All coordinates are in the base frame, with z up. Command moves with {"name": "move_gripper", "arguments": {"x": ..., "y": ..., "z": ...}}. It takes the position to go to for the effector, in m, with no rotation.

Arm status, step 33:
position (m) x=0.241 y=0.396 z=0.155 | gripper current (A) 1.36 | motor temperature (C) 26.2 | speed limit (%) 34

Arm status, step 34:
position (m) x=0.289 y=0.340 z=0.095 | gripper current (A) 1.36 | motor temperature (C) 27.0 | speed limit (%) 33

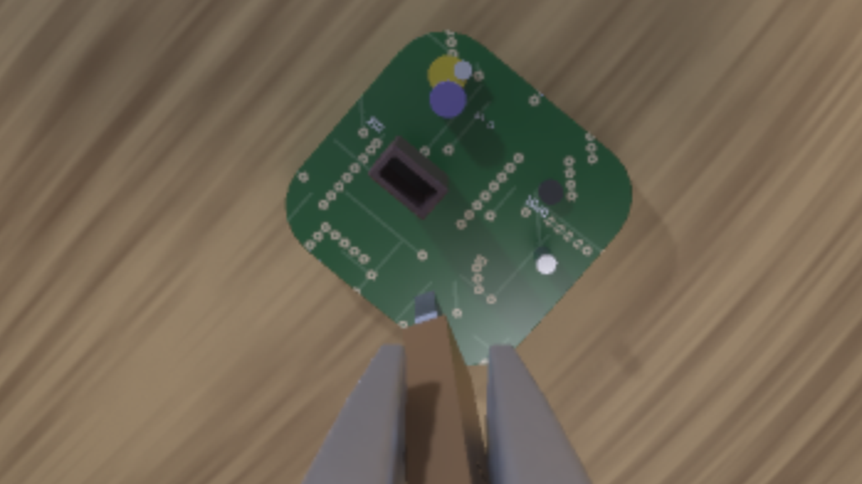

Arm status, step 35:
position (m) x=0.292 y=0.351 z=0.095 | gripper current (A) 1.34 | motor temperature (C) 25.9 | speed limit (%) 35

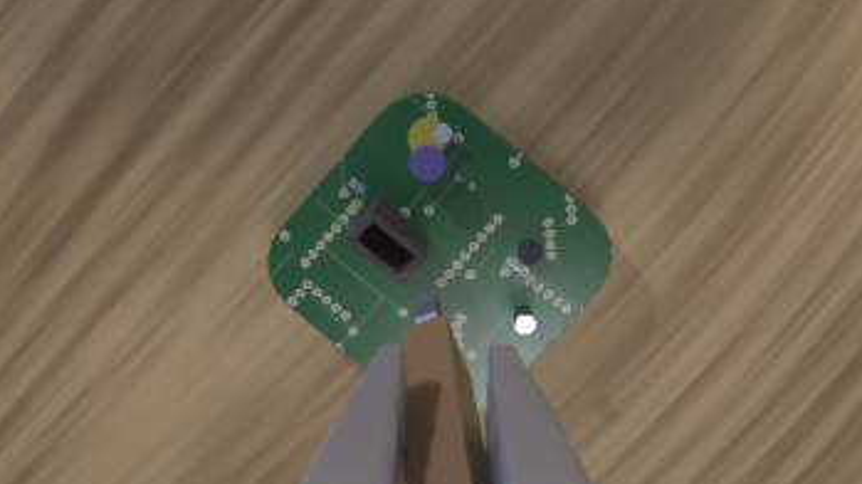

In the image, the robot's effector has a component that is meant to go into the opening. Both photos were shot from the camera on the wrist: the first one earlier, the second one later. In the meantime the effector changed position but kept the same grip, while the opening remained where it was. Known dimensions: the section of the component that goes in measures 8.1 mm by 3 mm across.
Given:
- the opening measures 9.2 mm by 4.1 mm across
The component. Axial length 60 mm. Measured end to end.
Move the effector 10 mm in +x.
{"name": "move_gripper", "arguments": {"x": 0.302, "y": 0.351, "z": 0.095}}

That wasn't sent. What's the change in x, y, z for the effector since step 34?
x=0.003 y=0.011 z=0.000

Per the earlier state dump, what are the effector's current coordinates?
x=0.292 y=0.351 z=0.095
